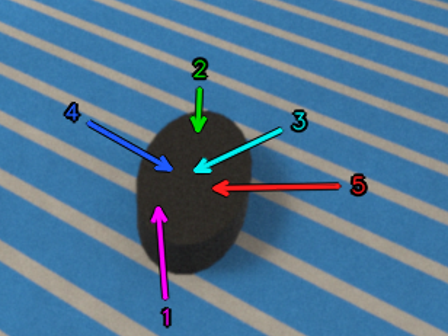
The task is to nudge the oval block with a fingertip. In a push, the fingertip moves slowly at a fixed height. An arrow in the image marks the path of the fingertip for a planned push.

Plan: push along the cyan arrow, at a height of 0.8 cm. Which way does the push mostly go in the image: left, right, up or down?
left

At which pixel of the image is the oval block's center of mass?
(194, 185)

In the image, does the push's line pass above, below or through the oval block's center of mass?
Above it

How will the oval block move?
It slides, and turns counterclockwise by about 25° (seen from above).
